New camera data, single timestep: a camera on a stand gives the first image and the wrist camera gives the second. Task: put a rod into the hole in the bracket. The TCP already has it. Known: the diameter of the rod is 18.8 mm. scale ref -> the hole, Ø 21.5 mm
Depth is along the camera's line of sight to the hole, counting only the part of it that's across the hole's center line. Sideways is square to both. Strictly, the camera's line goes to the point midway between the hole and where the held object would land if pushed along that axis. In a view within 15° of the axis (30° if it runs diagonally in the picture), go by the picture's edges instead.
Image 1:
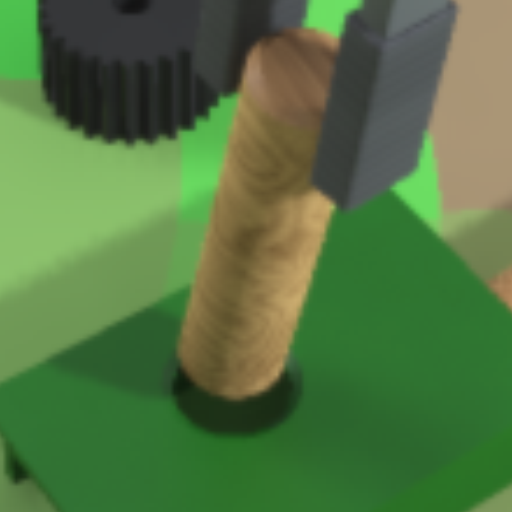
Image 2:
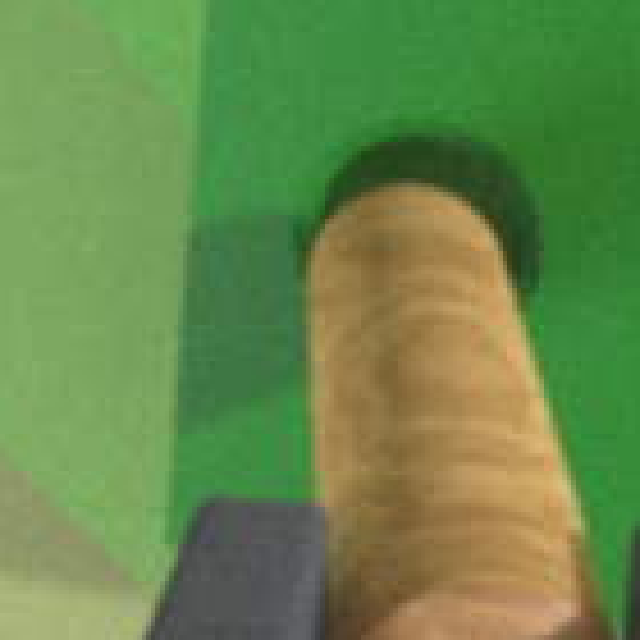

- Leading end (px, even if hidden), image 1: (230, 355)
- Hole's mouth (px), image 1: (232, 381)
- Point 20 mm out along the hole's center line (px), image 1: (234, 310)
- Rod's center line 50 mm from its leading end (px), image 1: (273, 202)
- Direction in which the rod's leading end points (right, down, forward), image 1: [-0.21, 0.62, 0.75]
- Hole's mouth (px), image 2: (417, 245)
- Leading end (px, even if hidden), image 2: (405, 274)
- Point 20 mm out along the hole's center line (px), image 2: (387, 309)
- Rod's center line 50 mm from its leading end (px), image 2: (441, 487)
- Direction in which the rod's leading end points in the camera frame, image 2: [-0.11, -0.49, 0.87]
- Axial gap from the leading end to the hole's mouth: 8.0 mm
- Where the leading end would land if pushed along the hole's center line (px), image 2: (417, 250)
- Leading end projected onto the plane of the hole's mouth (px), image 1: (230, 383)

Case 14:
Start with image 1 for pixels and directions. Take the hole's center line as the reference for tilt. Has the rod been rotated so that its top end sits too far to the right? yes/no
yes

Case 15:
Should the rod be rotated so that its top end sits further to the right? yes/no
no

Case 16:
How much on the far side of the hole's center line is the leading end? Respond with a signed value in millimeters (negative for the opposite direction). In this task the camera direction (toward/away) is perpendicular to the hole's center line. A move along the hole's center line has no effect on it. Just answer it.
-0.3

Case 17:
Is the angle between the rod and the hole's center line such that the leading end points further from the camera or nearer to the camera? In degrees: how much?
Further, 9°

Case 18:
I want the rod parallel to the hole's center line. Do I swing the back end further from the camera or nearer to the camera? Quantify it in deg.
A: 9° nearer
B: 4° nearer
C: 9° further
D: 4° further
C
